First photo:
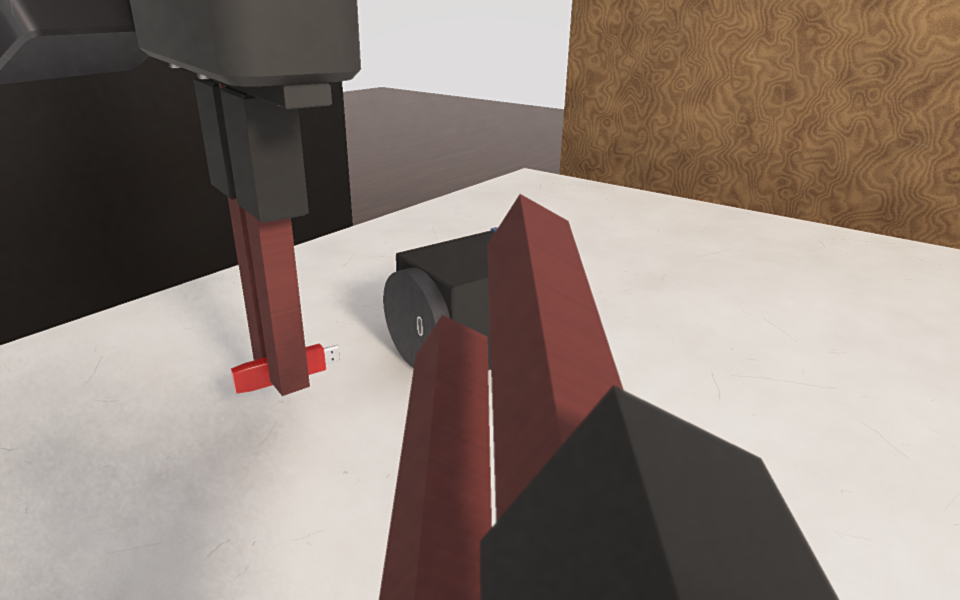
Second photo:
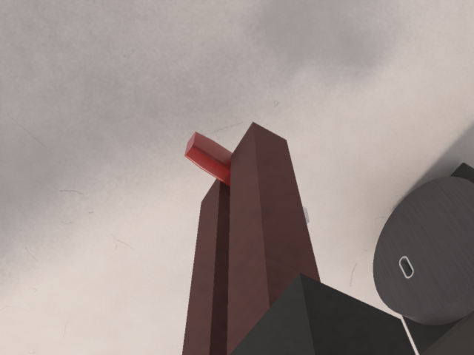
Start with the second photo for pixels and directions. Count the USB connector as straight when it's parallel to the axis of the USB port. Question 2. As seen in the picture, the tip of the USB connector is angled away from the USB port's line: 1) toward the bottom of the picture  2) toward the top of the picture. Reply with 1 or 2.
1
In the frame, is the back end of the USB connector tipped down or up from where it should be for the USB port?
up
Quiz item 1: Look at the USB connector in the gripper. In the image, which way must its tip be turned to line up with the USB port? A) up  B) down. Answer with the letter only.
A
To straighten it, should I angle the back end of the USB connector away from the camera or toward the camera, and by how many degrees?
Away from the camera, 2 degrees
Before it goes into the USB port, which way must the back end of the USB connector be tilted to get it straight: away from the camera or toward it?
The back end must be tilted 2° away from the camera.
